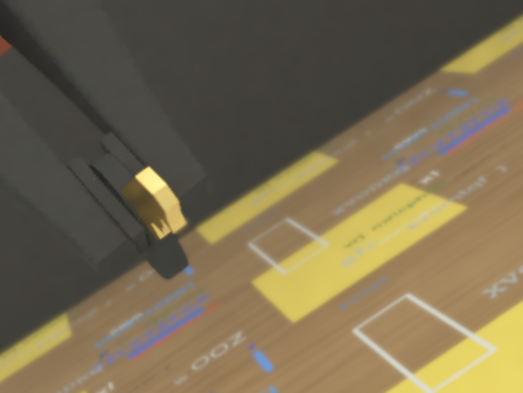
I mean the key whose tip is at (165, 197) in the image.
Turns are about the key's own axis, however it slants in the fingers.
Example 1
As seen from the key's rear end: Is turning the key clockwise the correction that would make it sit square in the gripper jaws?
yes
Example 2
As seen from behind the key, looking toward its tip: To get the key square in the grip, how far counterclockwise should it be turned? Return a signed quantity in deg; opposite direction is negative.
-3
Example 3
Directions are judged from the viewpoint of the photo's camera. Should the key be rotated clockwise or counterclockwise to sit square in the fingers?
counterclockwise
